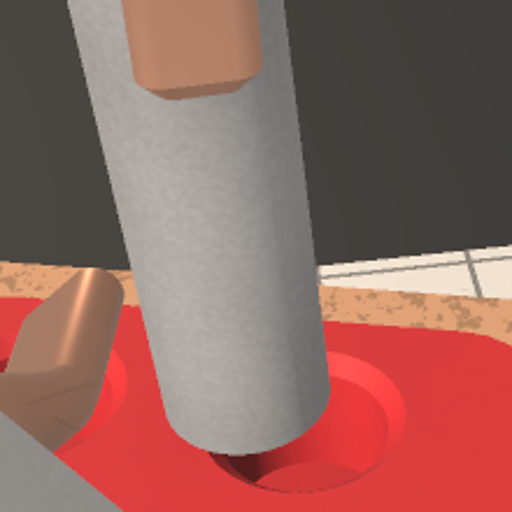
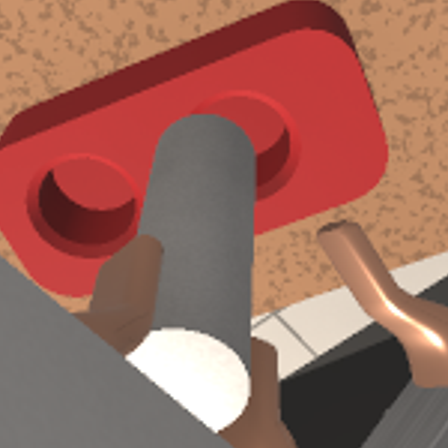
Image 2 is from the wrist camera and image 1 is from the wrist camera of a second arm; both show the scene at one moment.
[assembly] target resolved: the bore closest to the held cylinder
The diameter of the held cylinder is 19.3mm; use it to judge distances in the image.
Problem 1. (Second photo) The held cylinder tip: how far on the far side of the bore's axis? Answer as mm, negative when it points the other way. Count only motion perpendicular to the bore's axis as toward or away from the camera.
+2.0
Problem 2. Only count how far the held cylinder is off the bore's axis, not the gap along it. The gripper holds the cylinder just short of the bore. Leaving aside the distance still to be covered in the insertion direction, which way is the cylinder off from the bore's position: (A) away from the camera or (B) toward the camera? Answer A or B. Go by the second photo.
A
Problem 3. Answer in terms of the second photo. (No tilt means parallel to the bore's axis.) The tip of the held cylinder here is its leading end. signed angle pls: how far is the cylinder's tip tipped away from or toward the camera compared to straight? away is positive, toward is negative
-2°
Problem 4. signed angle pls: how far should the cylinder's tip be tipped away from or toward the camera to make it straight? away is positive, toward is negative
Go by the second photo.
+2°
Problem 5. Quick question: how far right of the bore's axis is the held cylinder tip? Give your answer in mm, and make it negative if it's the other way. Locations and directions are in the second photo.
-6.4
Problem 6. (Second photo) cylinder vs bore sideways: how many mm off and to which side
6.4 mm, left
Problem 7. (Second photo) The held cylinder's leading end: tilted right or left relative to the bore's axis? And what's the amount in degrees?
1° right
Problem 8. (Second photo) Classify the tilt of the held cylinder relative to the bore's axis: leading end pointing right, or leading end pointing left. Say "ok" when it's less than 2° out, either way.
ok
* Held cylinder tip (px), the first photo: x=247, y=393
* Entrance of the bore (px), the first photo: x=303, y=417
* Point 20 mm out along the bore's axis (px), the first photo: x=290, y=280
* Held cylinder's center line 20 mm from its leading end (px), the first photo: x=223, y=258
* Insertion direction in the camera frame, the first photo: [0.05, 0.74, 0.67]
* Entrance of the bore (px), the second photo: x=239, y=148
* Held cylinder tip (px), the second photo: x=205, y=160
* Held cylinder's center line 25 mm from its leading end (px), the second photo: x=196, y=229
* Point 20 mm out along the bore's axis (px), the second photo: x=238, y=197
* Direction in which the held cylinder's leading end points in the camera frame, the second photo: [0.01, -0.57, 0.82]
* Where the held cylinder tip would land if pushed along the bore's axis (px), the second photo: x=205, y=155
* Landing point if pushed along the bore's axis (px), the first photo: x=249, y=406
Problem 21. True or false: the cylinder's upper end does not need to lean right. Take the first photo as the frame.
false
